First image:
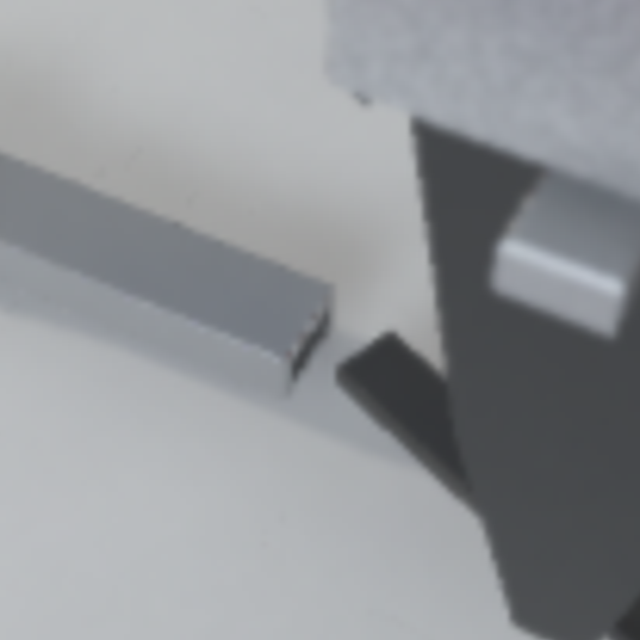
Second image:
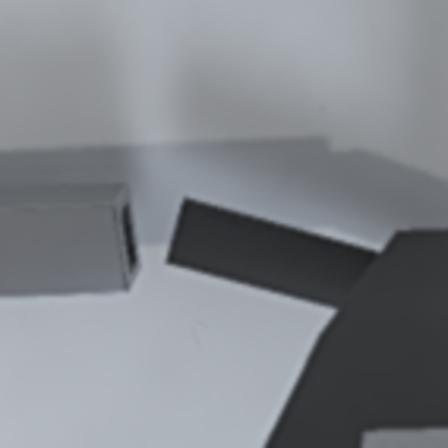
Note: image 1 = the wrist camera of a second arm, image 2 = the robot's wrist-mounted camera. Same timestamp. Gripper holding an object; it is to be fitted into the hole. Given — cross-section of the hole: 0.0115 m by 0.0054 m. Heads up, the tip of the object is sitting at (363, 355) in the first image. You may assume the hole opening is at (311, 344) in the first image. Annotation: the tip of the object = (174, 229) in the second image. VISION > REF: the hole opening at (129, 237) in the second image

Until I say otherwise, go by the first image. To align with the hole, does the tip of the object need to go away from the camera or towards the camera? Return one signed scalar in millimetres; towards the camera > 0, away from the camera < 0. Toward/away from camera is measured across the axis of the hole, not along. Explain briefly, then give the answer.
The first image: leading end at (363, 355), hole at (311, 344)
The second image: leading end at (174, 229), hole at (129, 237)
Let g be the gap along the axis, d the offset away from the first image's camera, and s the offset downward in the first image
s ≈ -1.4 mm
In the first image it looks 7.7 mm out along the axis: 0.96 g + 0.27 d = 7.7
In the second image it looks -1.0 mm across the axis (down is positive): -0.86 d + 0.51 s = -1.0
Solving: g = 7.9 mm, d = 0.3 mm
Final answer: 0.3
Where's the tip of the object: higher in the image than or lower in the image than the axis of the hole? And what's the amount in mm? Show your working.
Leading end at (363, 355), hole at (311, 344)
Gap along the axis ≈ 8.0 mm
Pushed straight in, it lands at (315, 336)
Its miss has a component of 9.2 px up in the image
Scale that way ≈ 6.71 px/mm
Offset = 9.2 / 6.71 = 1.4 mm
Final answer: Higher, 1.4 mm
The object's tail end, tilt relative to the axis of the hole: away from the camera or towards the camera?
Towards
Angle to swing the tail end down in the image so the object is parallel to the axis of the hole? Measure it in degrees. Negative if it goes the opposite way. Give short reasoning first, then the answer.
Leading end at (363, 355)
10 mm back along its center line: (410, 399)
If it were straight, that would be at (425, 381)
The difference has a component of 22.2 px down in the image
At about 6.84 px/mm, that's 22.2 / 6.84 = 3.2 mm
Its tail end leans asin(3.2 / 10) = 19° that way, so its leading end points up in the image
Final answer: -19
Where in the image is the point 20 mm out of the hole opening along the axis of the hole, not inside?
(433, 394)
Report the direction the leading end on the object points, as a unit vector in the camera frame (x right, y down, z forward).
[-0.67, -0.62, 0.41]
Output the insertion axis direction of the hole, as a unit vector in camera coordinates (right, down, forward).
[-0.89, -0.37, 0.26]
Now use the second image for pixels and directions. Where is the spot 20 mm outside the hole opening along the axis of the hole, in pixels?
(246, 232)
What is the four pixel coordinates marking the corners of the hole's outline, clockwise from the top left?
(128, 200), (137, 261), (129, 275), (120, 212)
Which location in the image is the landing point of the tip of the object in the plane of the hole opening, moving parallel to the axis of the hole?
(127, 231)
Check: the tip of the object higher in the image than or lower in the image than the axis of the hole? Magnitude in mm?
Higher, 1.0 mm
